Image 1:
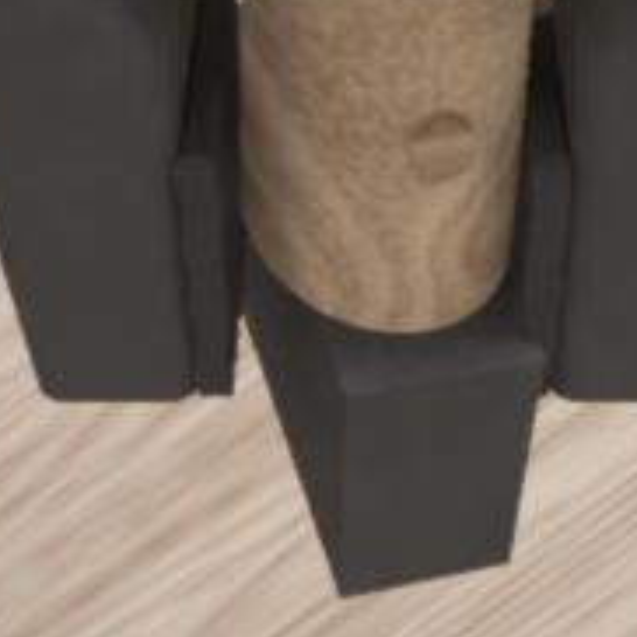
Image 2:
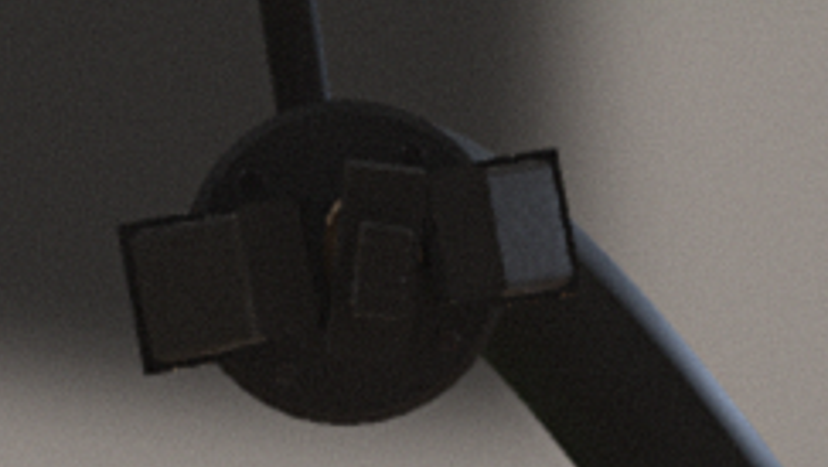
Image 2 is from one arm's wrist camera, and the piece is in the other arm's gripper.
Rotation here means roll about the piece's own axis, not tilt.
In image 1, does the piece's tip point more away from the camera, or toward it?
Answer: Away
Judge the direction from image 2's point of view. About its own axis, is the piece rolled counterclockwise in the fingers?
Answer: No
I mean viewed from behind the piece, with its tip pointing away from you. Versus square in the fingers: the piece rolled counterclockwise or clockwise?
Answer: Counterclockwise
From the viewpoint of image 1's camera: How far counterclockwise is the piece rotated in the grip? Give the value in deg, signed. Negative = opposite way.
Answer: 16
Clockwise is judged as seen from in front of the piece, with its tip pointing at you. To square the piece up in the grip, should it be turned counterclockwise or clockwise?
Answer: Counterclockwise
